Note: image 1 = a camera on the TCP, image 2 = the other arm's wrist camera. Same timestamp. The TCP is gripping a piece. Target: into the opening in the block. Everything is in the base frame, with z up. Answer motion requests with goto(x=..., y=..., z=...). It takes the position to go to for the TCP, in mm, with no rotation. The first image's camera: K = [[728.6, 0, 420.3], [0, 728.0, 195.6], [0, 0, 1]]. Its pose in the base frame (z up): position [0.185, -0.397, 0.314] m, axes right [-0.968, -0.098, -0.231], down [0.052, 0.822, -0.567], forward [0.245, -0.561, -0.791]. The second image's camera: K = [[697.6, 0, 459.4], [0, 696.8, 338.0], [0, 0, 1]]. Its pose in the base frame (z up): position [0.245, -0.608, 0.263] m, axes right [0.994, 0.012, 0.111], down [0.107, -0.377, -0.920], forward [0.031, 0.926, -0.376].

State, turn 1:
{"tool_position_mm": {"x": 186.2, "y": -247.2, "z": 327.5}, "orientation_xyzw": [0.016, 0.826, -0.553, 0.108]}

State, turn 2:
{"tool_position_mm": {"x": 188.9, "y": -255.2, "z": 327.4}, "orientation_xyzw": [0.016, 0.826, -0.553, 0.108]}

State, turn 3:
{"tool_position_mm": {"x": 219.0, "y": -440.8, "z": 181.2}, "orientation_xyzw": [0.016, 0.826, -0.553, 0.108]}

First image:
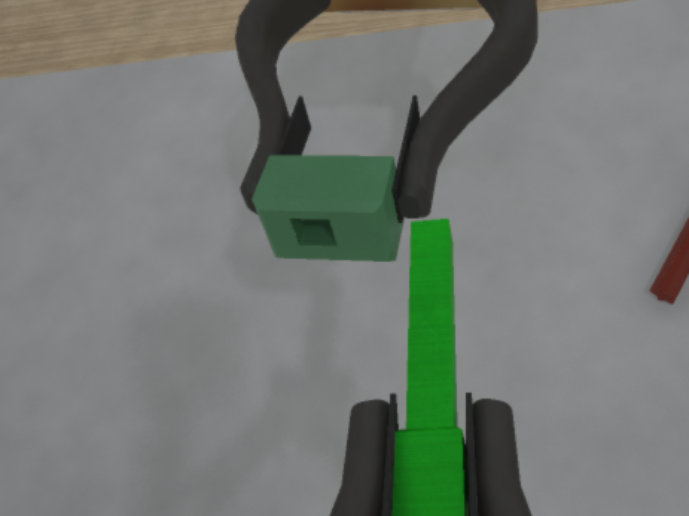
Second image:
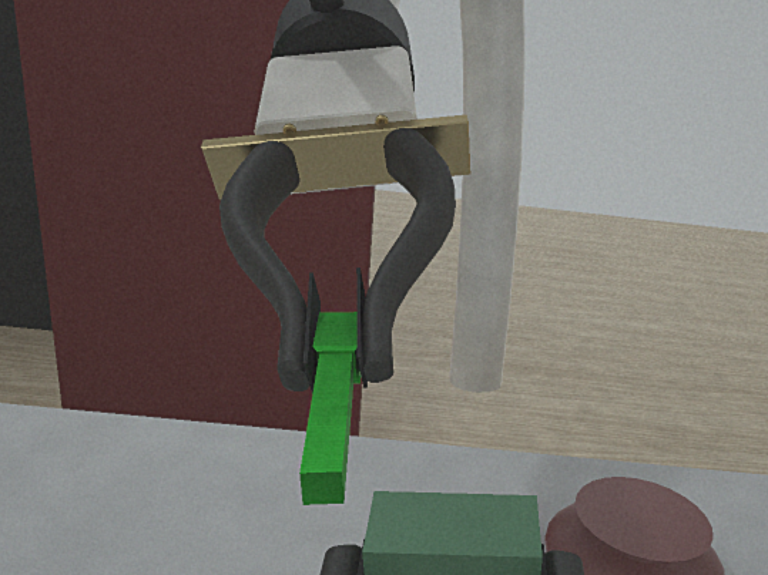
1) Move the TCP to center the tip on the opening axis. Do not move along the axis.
goto(x=249.7, y=-440.4, z=179.0)
